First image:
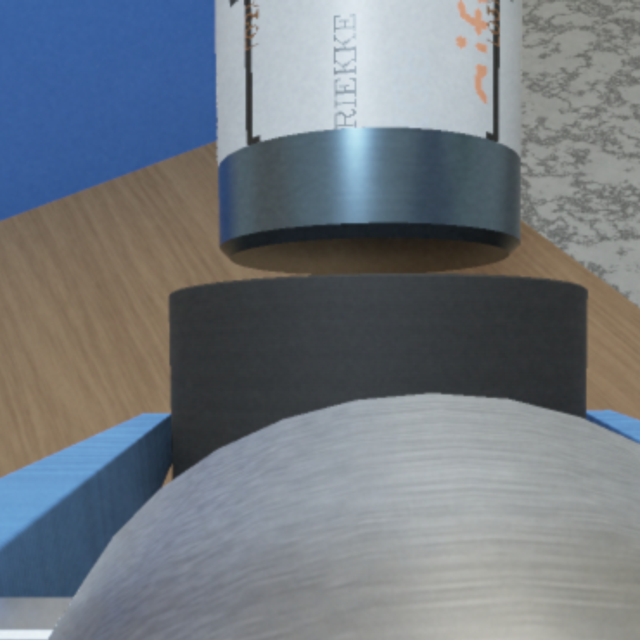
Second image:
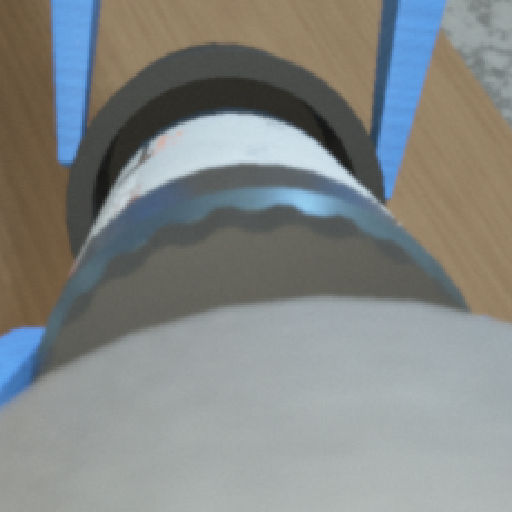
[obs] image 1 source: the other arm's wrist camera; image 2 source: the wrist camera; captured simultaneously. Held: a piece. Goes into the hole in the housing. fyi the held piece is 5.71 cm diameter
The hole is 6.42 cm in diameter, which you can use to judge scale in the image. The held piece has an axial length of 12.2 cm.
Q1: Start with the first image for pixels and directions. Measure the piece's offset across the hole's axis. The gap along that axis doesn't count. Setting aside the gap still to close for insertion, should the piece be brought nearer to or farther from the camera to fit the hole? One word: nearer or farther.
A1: nearer
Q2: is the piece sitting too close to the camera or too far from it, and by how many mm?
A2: too far from the camera, 3 mm
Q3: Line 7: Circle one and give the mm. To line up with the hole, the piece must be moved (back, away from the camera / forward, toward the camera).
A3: Forward, toward the camera, 3 mm
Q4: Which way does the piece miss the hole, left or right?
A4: left
